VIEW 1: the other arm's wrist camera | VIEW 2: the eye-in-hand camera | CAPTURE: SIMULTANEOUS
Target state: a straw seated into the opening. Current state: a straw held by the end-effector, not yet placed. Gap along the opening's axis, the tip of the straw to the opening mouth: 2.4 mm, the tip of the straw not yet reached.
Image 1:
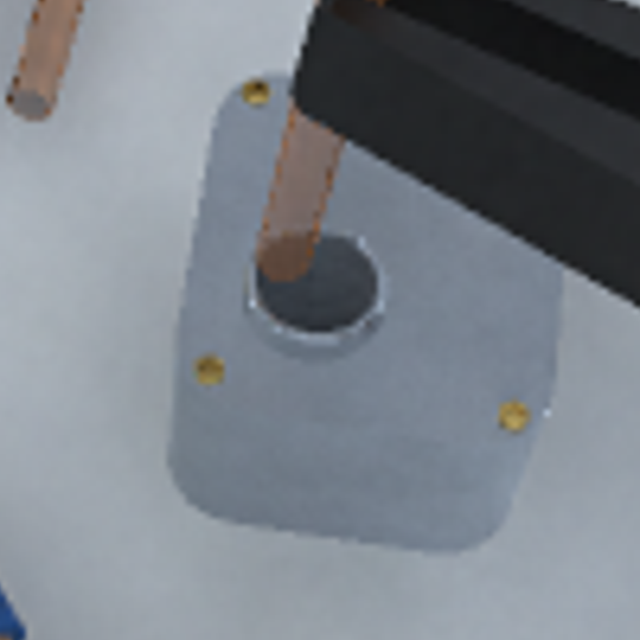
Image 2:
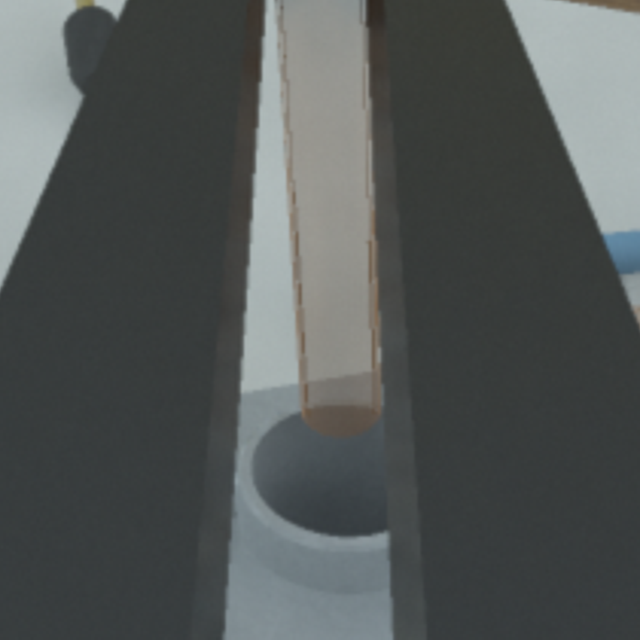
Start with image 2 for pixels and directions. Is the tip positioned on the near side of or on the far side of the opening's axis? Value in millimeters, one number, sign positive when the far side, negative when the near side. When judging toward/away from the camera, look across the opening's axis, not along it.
5

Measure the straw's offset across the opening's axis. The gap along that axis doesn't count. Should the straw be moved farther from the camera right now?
No

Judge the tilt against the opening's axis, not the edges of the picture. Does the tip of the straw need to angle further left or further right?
Further left

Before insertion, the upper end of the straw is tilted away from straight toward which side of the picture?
Left

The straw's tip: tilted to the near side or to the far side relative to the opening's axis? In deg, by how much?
4.5 degrees to the far side

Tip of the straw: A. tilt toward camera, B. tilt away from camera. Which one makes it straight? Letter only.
A
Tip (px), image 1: [282, 258]
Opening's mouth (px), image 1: [316, 281]
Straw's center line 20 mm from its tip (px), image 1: [303, 178]
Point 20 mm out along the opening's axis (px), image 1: [332, 193]
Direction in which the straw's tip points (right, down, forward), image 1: [-0.11, 0.38, 0.92]
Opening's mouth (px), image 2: [344, 467]
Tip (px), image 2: [341, 407]
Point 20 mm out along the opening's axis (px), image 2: [348, 287]
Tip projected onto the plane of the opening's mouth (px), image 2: [340, 427]
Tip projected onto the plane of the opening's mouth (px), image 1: [280, 268]

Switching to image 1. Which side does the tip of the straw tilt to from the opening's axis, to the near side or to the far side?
Far side

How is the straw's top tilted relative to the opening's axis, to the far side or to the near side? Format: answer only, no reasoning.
Near side
